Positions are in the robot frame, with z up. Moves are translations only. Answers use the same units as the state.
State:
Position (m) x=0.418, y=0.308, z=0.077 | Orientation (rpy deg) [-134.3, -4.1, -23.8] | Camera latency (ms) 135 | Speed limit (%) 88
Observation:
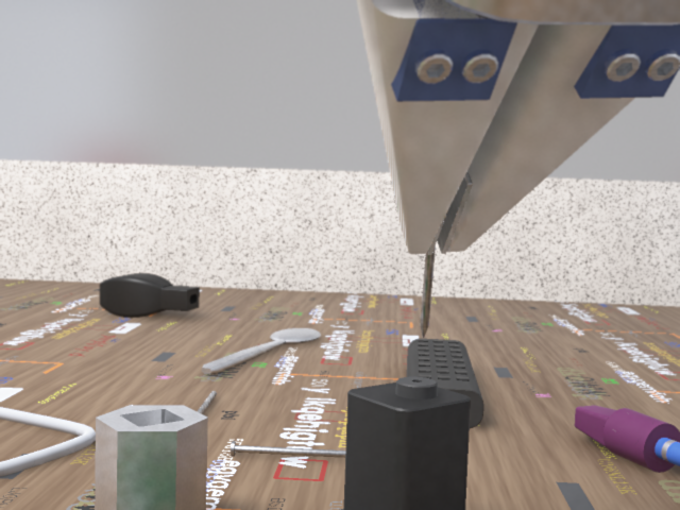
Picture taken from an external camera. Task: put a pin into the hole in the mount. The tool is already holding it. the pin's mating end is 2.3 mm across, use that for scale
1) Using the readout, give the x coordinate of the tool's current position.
0.418 m

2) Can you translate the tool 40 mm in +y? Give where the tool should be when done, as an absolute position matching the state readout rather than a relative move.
x=0.418, y=0.348, z=0.077

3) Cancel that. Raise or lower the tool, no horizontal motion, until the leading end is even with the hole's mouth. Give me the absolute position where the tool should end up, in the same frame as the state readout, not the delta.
x=0.418, y=0.308, z=0.065
